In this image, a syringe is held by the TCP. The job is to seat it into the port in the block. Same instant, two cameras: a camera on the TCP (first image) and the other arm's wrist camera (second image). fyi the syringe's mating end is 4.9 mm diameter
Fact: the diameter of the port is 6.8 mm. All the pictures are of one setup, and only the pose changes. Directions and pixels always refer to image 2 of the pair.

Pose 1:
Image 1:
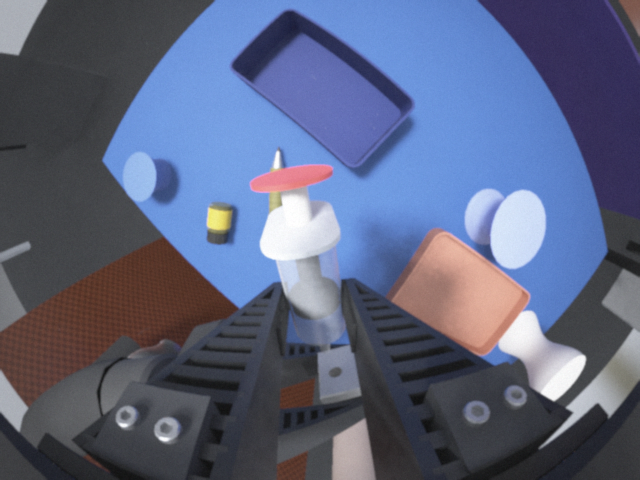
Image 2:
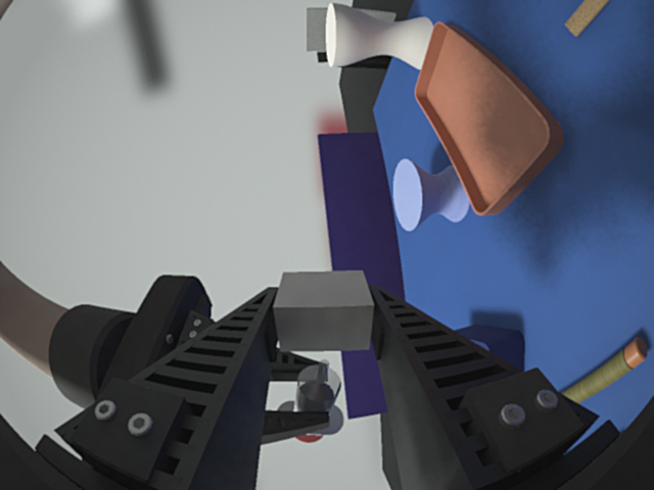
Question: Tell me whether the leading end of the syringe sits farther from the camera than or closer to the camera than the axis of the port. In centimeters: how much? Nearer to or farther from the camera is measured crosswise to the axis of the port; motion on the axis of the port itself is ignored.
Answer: closer, 0.1 cm
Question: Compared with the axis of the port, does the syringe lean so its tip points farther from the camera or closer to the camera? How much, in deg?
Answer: closer, 8°
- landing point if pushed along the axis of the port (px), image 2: [323, 338]

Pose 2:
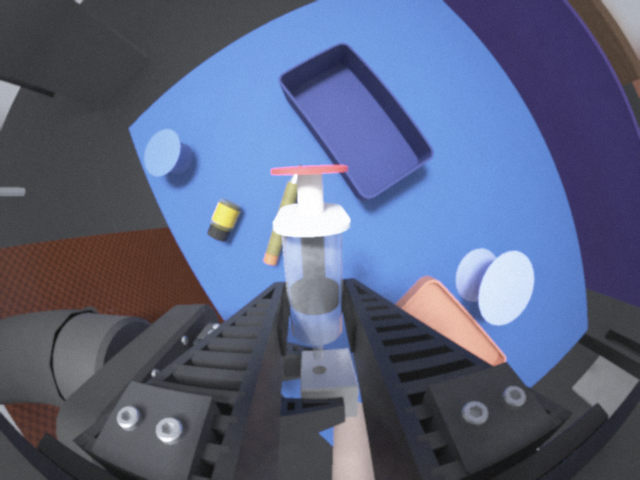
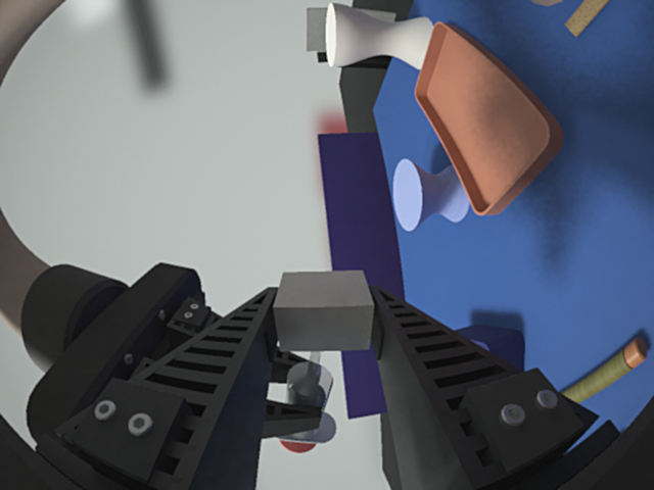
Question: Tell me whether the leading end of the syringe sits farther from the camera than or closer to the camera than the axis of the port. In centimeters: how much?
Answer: 0.0 cm
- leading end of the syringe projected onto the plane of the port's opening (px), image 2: [315, 337]

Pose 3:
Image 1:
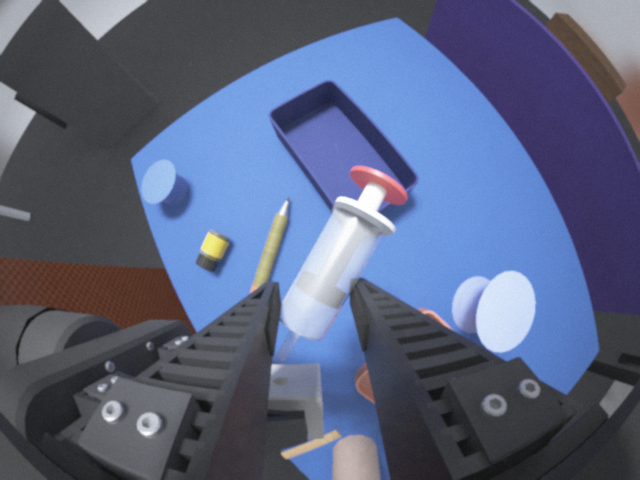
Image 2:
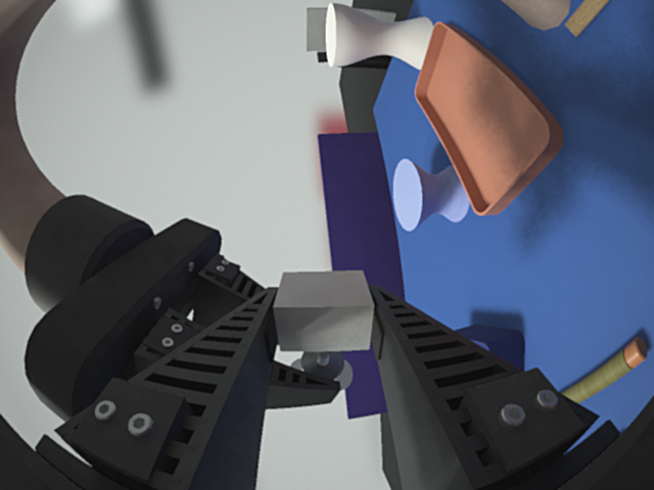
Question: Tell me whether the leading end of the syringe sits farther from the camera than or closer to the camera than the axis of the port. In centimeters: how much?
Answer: 0.0 cm
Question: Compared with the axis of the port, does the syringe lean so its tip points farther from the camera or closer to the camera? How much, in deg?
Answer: closer, 32°
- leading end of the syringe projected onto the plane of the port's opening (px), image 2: [323, 336]

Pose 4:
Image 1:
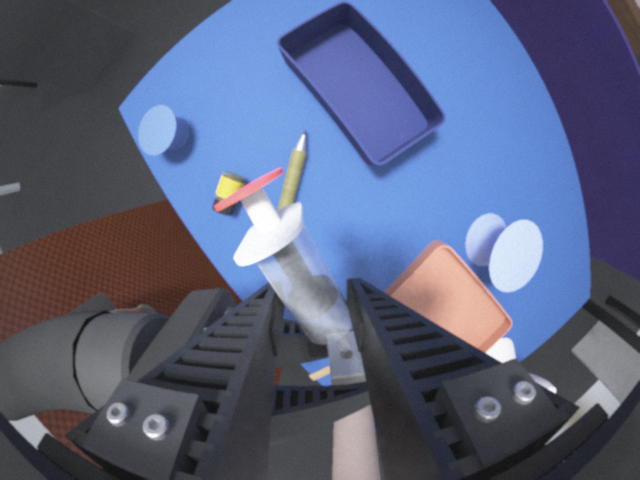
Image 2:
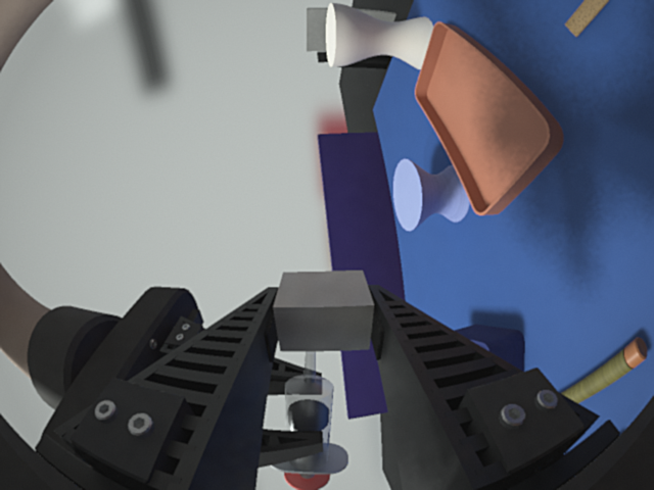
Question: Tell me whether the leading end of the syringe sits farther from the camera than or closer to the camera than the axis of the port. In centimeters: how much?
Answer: 0.0 cm
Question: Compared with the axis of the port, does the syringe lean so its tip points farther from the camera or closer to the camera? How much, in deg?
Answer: farther, 21°
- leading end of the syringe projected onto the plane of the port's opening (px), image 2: [309, 338]

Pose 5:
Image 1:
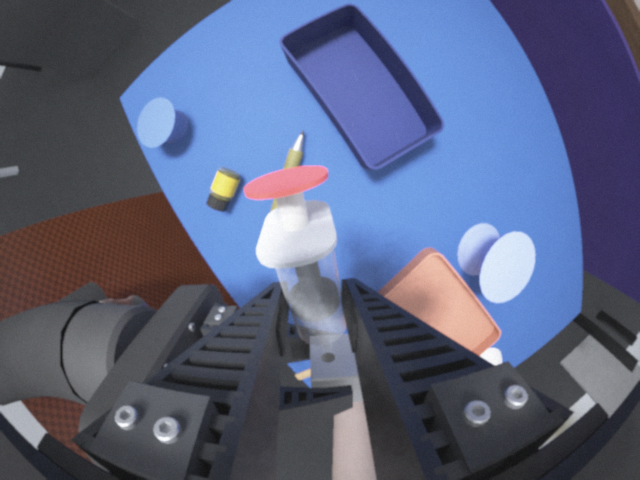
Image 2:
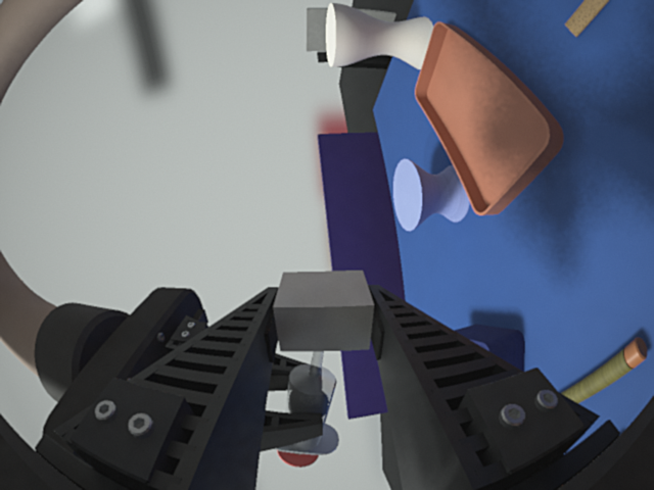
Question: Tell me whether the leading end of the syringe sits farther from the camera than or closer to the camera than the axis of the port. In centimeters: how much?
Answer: 0.0 cm
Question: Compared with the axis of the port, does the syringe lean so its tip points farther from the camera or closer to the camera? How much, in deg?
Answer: farther, 8°
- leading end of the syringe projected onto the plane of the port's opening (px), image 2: [318, 337]
